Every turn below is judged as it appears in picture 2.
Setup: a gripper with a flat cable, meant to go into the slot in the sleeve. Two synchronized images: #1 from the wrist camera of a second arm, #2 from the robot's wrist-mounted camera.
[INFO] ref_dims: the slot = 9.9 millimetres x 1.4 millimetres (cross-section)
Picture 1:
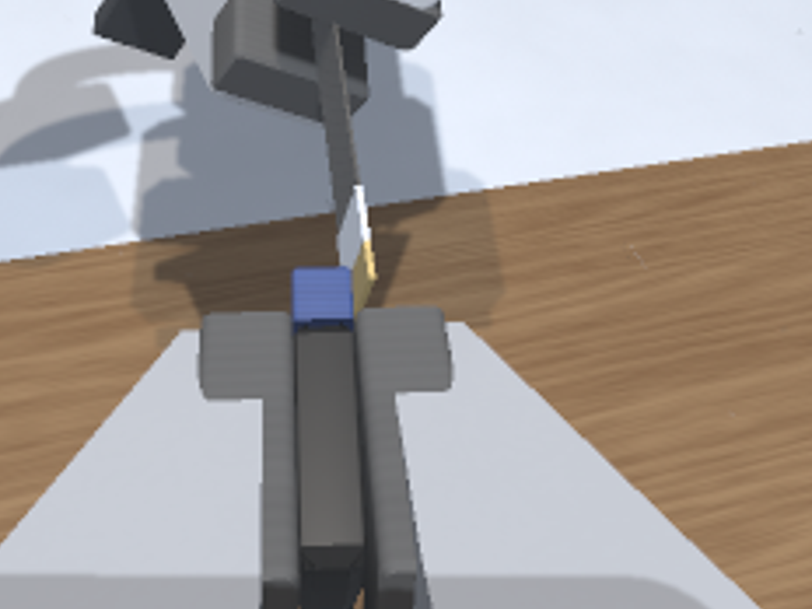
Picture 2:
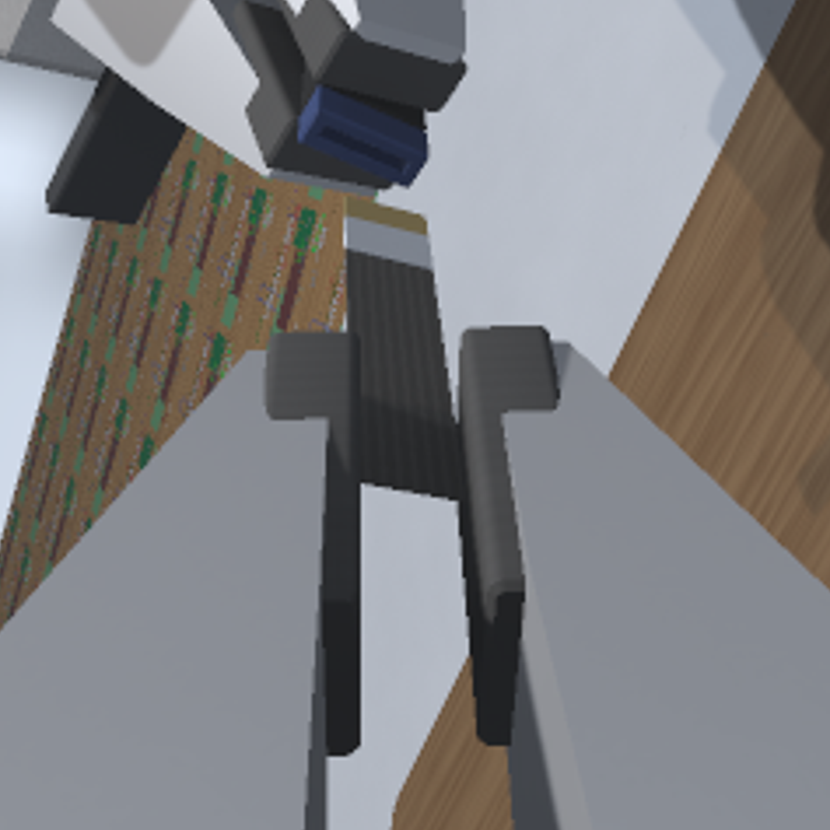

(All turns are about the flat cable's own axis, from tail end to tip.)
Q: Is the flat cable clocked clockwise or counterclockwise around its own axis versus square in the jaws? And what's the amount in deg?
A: Clockwise, 19 degrees
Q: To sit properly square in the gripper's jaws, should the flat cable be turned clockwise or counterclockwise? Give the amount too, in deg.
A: Counterclockwise, 19 degrees
